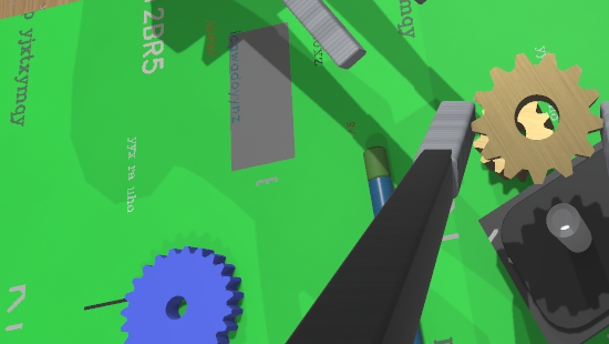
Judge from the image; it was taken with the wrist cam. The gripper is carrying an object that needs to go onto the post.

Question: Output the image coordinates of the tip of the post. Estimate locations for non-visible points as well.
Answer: (562,219)
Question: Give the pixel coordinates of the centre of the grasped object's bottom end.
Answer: (538,121)
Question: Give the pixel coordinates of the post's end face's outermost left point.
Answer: (552,219)
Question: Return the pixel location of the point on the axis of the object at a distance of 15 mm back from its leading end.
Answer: (537,117)
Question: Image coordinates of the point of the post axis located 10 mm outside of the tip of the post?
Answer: (558,214)
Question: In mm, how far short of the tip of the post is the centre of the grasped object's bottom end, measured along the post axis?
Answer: Unclear from nearly end-on: about 6 to 27 mm. A side view would help.
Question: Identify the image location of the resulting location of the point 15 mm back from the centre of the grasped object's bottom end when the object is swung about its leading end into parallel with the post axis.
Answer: (529,106)
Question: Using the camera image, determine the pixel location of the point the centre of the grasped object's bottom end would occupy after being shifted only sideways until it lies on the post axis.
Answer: (556,211)
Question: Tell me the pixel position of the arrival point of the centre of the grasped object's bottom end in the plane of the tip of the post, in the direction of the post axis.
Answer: (545,134)
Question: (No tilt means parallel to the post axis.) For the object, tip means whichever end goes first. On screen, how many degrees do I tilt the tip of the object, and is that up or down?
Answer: 12°, down
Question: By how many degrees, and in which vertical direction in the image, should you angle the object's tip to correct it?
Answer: 12° down
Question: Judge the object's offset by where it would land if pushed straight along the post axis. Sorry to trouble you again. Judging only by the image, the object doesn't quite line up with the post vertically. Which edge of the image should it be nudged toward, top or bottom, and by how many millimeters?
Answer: Bottom, 25.3 mm
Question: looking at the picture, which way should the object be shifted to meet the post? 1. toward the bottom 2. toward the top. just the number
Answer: 1
